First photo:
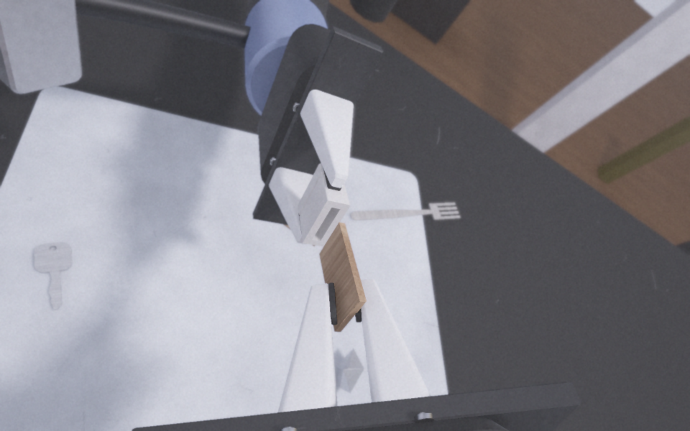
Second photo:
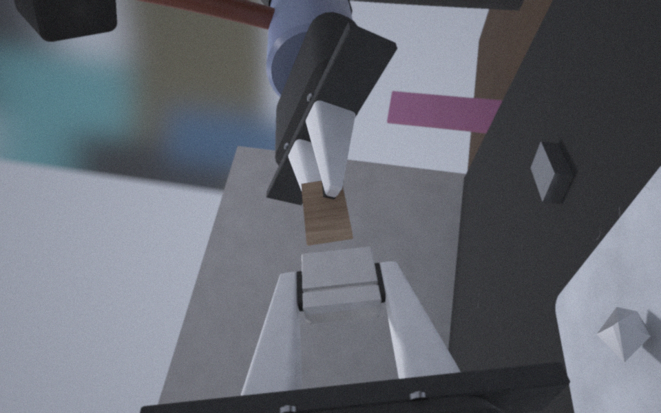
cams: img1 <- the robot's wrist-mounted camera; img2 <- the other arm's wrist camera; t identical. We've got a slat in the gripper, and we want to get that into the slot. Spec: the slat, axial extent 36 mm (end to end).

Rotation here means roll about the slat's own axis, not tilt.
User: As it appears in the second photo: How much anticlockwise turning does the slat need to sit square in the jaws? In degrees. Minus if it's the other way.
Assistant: -30
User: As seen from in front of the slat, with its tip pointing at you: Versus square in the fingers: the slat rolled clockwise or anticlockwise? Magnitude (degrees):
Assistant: 30 degrees anticlockwise
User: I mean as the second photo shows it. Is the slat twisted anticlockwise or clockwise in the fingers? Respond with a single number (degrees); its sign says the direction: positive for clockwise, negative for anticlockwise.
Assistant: -30
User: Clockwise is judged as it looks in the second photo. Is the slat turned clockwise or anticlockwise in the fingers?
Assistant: anticlockwise
